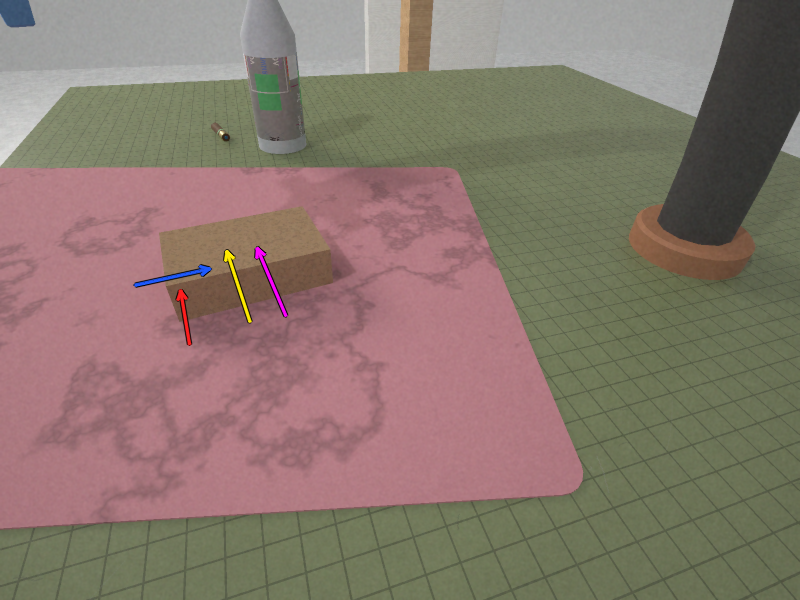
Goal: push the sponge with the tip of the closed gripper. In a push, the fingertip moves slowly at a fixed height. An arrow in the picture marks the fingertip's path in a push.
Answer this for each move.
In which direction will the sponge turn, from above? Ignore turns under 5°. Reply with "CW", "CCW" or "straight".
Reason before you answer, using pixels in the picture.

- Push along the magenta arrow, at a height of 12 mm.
Center of mass: (247, 258)
Path: (285, 315) to (257, 248)
Looking along the push, its line passes 10 mm right of the center of mass.
Pushing on the right turns it counterclockwise.
Answer: CCW
